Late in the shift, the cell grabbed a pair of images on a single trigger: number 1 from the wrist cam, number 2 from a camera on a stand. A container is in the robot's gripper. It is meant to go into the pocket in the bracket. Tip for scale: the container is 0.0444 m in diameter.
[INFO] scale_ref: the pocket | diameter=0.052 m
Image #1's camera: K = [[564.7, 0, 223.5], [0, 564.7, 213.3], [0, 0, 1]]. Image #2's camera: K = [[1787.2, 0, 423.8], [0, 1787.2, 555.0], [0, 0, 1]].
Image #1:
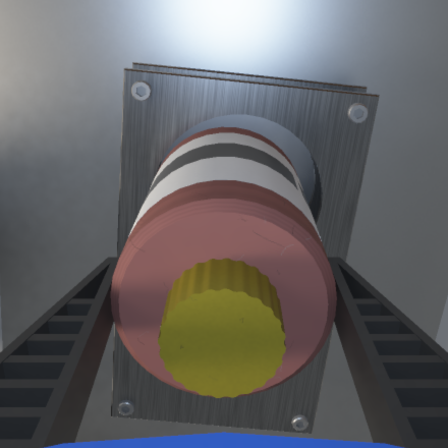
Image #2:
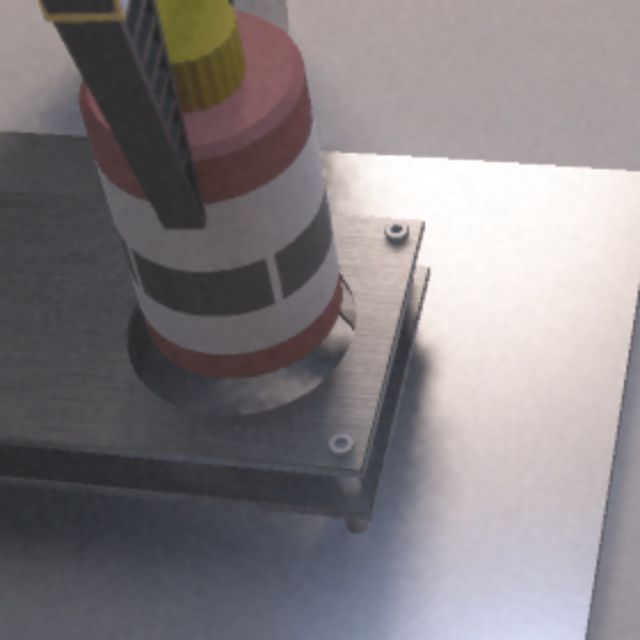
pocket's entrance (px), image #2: (241, 324)
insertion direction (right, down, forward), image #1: [0.01, -0.36, 0.93]
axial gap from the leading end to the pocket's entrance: 1.8 mm
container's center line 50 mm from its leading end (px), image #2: (205, 139)
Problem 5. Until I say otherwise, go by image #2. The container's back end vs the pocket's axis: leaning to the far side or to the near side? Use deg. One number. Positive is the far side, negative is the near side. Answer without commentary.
0
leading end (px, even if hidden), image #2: (245, 308)
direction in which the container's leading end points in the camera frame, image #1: [0.02, -0.35, 0.94]
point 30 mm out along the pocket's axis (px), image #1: (239, 237)
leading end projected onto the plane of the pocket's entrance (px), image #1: (226, 196)
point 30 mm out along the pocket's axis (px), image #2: (216, 229)
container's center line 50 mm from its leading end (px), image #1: (224, 272)
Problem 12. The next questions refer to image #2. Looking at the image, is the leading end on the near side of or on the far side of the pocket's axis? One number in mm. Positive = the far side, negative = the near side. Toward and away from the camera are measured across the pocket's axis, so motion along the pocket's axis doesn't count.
2.8
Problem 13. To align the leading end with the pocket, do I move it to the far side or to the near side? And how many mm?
near side, 2.8 mm
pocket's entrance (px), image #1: (237, 198)
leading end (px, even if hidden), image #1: (226, 197)
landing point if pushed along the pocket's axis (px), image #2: (246, 313)
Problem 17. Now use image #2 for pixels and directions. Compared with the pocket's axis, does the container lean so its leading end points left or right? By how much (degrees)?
0°
